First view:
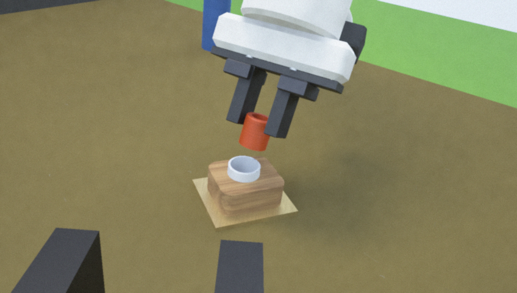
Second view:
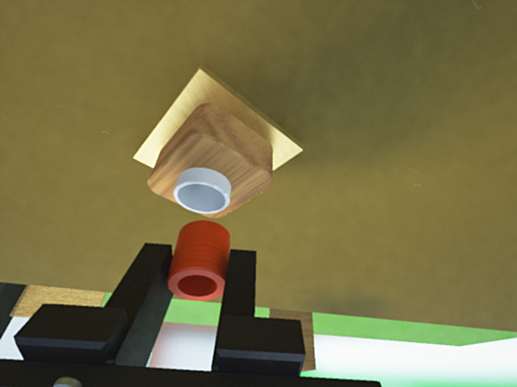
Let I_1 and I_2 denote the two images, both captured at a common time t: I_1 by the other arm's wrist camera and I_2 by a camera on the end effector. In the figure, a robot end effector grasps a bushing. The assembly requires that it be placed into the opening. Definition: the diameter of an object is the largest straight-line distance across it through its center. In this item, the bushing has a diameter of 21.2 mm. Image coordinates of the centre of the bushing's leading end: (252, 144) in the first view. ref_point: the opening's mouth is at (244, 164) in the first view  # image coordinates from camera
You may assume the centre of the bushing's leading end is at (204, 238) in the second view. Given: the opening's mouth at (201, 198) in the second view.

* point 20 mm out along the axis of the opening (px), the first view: (246, 142)
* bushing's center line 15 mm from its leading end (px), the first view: (258, 126)
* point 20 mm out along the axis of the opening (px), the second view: (193, 238)
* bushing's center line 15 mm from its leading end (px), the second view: (200, 269)
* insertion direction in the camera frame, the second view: [0.05, -0.80, 0.60]
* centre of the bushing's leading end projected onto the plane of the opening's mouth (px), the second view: (212, 199)
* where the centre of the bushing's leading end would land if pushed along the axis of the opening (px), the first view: (249, 166)
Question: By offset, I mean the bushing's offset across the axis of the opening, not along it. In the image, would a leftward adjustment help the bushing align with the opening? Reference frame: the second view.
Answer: Yes
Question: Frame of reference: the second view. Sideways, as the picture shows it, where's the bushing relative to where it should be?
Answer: Too far right
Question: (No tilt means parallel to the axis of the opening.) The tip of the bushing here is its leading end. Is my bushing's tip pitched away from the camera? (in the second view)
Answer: Yes.
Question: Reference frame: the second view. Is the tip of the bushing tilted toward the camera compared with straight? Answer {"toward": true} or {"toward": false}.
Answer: {"toward": false}
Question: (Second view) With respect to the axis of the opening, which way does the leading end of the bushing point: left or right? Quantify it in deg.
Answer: 1° left
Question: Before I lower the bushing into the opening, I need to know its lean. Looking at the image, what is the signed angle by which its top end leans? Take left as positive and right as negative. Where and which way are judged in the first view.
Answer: -10°
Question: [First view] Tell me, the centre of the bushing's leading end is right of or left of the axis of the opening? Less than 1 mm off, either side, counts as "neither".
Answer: right
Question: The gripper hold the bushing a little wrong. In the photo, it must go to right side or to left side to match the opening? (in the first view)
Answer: Left side
